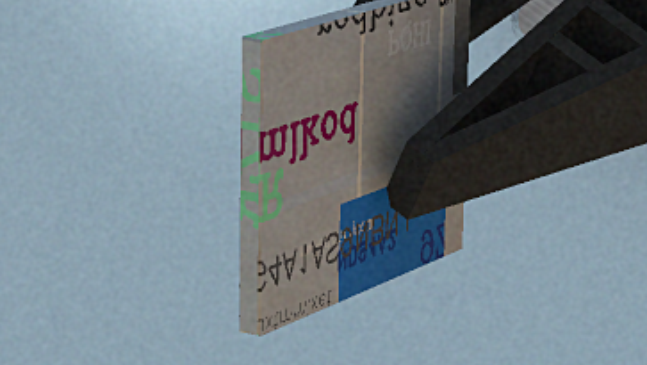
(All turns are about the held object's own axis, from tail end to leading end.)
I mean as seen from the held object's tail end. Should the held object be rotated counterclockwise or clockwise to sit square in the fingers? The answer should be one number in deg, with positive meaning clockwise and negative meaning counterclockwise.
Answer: -31
